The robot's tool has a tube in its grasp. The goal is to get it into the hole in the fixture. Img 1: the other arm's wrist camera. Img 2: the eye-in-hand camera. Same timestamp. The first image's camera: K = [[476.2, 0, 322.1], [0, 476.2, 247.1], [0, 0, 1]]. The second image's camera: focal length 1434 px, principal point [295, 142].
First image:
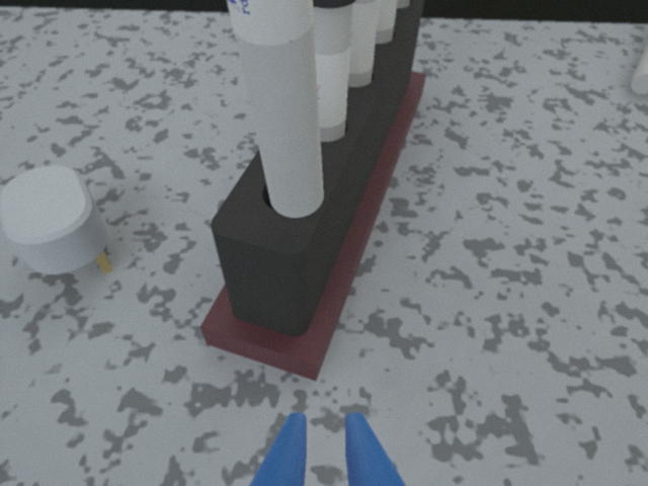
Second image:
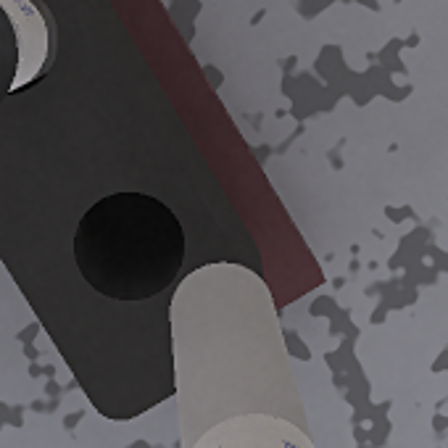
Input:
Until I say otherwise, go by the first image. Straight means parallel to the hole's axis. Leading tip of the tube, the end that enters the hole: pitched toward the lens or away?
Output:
Away
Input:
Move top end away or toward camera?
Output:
away
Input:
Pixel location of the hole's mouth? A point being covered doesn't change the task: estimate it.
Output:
[288, 193]
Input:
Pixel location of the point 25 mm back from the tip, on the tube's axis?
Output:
[288, 136]
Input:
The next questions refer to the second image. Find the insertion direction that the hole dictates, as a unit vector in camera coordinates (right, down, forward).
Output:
[-0.05, -0.11, 0.99]
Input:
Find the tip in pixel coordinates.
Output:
[221, 310]
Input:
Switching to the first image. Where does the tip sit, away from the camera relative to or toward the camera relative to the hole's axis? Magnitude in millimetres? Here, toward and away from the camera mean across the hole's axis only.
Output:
toward, 16.2 mm
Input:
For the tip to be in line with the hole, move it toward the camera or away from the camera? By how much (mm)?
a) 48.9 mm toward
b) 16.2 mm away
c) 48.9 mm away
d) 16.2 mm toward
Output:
b
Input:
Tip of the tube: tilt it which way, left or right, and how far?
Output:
4° to the left
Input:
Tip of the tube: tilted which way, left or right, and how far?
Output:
4° to the right
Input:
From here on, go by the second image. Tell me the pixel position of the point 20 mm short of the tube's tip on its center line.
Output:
[230, 359]
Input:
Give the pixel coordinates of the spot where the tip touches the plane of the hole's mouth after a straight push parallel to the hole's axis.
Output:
[221, 290]
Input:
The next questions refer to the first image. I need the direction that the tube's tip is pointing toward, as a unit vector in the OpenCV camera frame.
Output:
[0.04, 0.52, 0.85]
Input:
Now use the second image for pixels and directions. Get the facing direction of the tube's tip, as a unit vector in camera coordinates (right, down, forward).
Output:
[-0.11, -0.23, 0.97]
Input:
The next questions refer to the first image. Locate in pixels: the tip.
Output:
[297, 197]
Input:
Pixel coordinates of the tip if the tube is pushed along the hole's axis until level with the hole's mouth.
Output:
[298, 228]
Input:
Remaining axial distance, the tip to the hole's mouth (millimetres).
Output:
13.9 mm
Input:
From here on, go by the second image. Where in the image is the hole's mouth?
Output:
[129, 246]
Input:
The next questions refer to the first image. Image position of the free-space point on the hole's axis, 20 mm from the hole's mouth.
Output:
[285, 146]
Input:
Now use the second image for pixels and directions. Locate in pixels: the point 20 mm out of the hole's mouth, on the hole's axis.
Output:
[120, 271]
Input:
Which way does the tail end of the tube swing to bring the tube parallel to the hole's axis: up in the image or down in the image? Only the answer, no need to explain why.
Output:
up
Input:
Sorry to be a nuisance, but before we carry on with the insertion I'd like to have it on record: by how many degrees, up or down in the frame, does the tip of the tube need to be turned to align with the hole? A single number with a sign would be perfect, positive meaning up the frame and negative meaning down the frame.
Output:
-7°
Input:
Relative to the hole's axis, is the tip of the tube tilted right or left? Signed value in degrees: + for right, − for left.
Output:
-3
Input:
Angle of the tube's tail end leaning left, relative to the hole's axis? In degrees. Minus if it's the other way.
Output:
-3
